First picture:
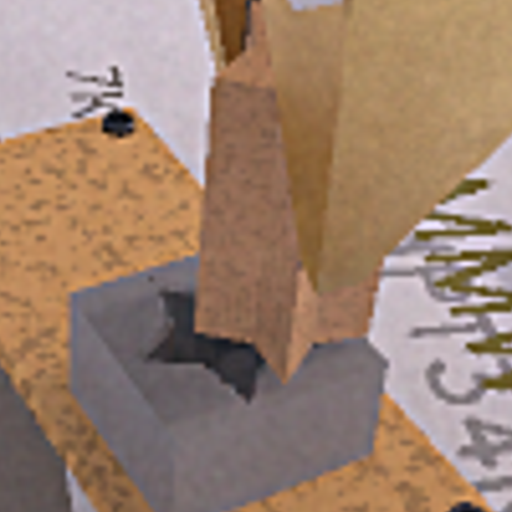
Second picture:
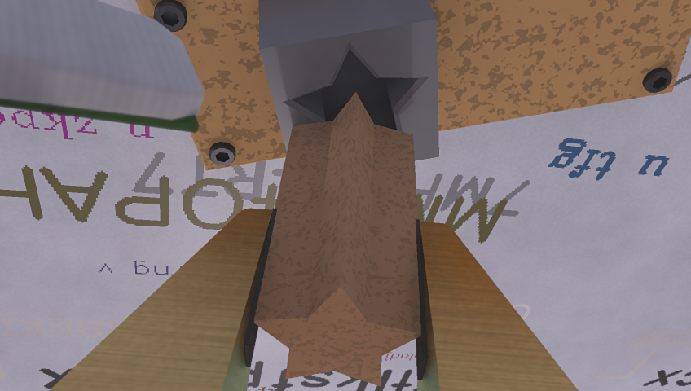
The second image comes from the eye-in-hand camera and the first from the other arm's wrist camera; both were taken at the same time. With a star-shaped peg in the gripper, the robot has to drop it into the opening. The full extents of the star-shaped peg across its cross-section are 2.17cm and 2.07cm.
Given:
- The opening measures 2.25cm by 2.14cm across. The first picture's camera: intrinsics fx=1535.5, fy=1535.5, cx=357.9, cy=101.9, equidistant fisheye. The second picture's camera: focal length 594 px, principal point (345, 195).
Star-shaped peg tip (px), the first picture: (280, 311)
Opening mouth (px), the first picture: (226, 328)
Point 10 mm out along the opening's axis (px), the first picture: (231, 267)
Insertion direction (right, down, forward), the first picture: [-0.12, 0.83, 0.55]
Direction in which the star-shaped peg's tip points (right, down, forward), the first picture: [-0.12, 0.72, 0.69]
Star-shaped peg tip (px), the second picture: (351, 145)
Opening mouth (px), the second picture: (358, 108)
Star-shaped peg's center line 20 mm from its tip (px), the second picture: (345, 220)
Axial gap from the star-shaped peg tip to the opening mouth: 2.1 mm
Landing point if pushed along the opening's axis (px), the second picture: (350, 138)
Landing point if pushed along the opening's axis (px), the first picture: (279, 323)
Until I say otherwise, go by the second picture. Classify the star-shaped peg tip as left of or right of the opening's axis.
Left
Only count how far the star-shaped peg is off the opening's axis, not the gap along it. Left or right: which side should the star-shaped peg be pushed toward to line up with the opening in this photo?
right
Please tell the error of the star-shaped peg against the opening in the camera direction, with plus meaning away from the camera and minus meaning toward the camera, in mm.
+6.5 mm
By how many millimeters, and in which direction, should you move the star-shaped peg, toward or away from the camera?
6.5 mm toward the camera
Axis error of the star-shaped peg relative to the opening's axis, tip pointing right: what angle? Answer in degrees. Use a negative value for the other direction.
8
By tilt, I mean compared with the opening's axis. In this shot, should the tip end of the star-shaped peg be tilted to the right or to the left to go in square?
It should be tilted to the left.
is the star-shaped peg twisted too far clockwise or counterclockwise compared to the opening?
clockwise
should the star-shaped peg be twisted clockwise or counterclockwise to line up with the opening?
counterclockwise
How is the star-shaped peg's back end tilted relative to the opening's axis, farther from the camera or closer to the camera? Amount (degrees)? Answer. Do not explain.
6 degrees closer
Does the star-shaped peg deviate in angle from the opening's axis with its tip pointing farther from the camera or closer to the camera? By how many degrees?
6 degrees farther
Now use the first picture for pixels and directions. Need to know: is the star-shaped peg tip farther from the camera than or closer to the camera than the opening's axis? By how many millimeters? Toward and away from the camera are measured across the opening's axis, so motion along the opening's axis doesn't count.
1.9 mm farther
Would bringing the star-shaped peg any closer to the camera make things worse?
No
